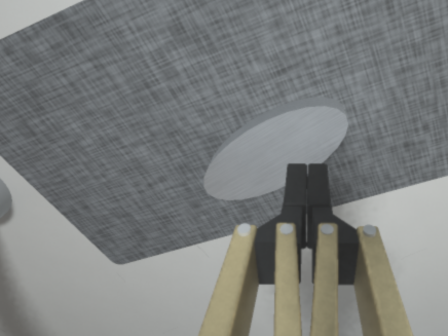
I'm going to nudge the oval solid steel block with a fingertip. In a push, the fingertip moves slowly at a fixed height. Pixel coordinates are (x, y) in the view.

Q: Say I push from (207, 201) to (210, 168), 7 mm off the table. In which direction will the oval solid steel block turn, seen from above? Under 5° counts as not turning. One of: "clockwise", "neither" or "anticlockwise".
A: clockwise
